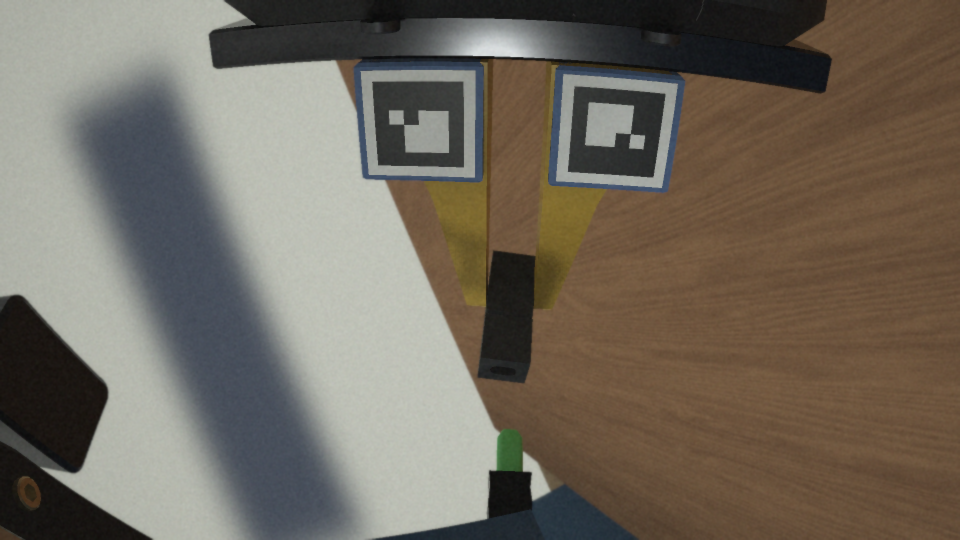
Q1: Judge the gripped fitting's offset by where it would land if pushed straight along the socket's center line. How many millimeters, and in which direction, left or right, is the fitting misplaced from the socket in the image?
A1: 2 mm, right
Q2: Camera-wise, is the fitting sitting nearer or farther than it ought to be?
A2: nearer
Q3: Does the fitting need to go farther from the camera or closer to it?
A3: Farther from the camera, by 2 mm.
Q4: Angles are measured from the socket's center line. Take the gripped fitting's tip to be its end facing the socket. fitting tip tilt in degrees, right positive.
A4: -3
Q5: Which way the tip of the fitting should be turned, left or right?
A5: It should be turned to the right.
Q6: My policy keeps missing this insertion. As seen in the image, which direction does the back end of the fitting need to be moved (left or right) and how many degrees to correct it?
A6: Left, 3 degrees
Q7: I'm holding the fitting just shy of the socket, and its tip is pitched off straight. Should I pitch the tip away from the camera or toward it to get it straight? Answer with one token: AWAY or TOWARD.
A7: TOWARD
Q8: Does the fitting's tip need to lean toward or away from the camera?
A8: It needs to lean toward the camera.
